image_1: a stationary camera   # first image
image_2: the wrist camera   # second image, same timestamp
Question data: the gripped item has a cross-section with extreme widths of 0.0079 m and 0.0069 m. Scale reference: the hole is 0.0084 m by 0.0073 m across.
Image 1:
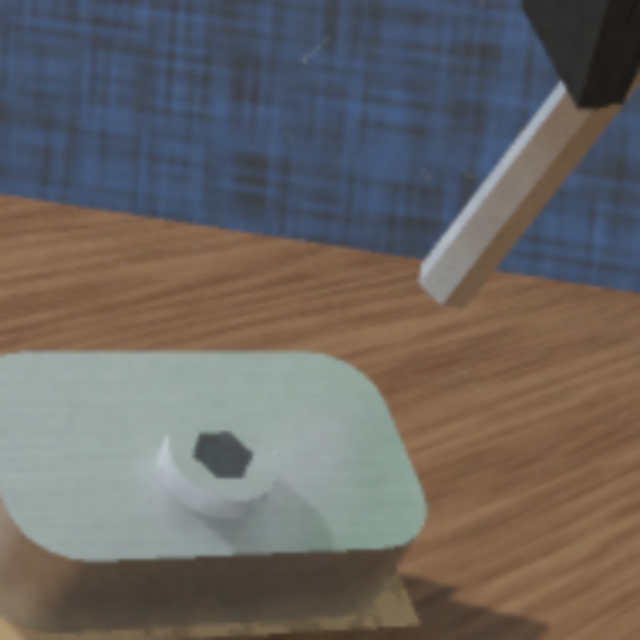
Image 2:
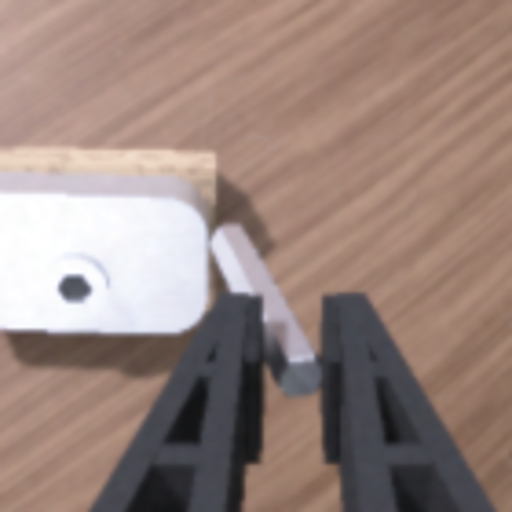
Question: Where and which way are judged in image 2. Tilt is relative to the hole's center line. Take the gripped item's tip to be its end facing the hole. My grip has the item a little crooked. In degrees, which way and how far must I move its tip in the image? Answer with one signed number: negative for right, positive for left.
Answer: -9°
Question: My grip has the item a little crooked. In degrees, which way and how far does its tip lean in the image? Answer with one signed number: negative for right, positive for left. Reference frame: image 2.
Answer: 9°
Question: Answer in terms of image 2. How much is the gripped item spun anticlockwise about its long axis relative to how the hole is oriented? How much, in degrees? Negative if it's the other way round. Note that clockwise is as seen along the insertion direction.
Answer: 3
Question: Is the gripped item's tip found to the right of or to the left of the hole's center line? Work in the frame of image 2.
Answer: right
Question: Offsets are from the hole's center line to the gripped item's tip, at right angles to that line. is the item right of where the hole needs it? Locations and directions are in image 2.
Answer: yes
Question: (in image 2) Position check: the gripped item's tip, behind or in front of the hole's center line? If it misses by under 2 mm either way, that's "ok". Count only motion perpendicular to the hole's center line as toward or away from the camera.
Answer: in front
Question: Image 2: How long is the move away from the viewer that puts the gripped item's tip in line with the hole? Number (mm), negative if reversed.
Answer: 21.4
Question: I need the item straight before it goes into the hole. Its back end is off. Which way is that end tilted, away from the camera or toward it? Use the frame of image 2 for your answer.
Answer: Toward the camera.
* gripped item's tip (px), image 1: (441, 289)
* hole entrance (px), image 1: (223, 454)
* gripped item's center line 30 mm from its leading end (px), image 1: (565, 127)
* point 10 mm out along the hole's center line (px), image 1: (250, 402)
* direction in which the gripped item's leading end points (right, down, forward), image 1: [-0.54, 0.59, 0.60]
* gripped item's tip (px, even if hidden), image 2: (229, 240)
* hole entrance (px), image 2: (74, 289)
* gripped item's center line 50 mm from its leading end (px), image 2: (301, 376)
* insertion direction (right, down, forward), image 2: [-0.11, -0.25, 0.96]
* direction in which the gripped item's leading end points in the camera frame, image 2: [-0.27, -0.24, 0.93]
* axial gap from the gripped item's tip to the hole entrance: 11.6 mm
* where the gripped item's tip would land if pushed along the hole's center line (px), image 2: (227, 217)
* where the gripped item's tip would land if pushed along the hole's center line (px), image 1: (407, 348)
